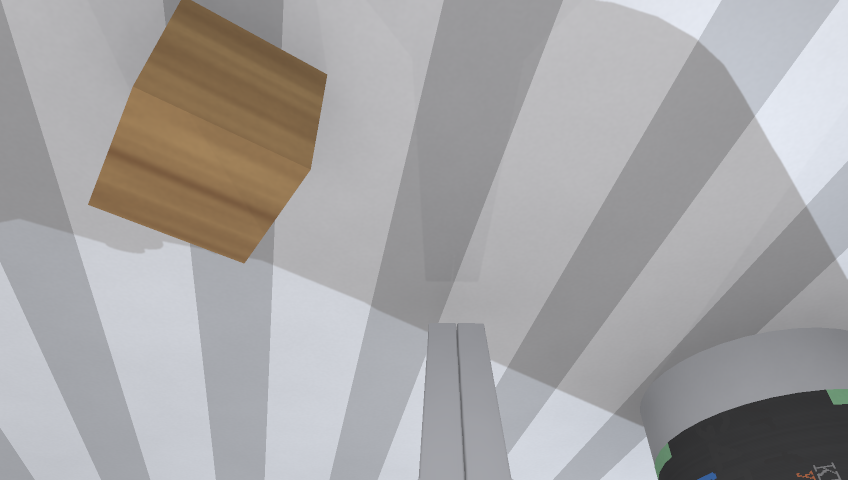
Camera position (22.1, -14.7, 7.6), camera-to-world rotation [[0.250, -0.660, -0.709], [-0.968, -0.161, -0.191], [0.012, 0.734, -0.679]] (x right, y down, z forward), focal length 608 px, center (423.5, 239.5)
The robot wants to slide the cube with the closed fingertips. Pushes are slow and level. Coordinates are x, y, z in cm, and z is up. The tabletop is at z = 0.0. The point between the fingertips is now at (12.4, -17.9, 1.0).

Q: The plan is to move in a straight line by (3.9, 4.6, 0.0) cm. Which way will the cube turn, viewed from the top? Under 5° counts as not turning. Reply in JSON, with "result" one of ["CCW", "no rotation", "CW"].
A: {"result": "CW"}

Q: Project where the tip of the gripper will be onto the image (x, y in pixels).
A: (207, 149)

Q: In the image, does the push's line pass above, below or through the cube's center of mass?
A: Below it

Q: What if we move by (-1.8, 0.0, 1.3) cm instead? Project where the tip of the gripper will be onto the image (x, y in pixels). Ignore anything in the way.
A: (431, 451)
